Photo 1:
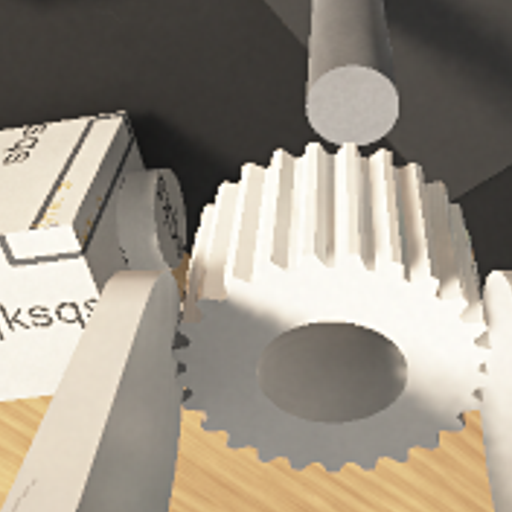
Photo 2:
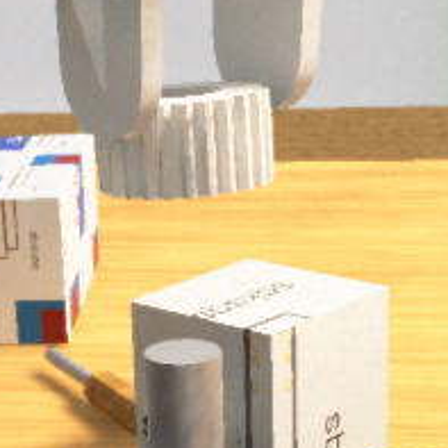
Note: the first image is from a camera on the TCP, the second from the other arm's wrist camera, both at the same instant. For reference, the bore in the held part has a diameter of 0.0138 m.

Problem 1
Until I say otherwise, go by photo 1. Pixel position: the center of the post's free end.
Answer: (352, 107)
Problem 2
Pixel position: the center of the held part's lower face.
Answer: (332, 252)
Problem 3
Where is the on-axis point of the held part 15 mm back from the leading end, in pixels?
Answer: (332, 372)
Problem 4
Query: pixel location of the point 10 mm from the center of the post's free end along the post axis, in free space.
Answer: (354, 146)
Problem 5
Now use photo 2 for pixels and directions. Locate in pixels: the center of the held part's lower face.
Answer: (186, 183)
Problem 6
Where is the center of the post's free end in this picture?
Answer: (182, 351)
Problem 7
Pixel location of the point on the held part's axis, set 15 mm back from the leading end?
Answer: (180, 93)
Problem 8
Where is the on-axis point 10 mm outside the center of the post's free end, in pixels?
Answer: (180, 296)
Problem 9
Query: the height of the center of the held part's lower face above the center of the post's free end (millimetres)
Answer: 29.1 mm
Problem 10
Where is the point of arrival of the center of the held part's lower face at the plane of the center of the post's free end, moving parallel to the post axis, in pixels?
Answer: (191, 346)
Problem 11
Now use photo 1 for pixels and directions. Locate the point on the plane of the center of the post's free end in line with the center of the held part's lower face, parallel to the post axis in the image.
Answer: (332, 113)
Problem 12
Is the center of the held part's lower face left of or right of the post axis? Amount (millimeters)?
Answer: left, 2.8 mm
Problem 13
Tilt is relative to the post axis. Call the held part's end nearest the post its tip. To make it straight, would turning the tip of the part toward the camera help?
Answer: No
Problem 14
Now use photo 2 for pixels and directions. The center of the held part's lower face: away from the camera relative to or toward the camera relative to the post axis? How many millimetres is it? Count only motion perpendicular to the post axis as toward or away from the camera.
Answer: away, 2.6 mm
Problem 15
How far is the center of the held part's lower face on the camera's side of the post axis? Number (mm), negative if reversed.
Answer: -2.6
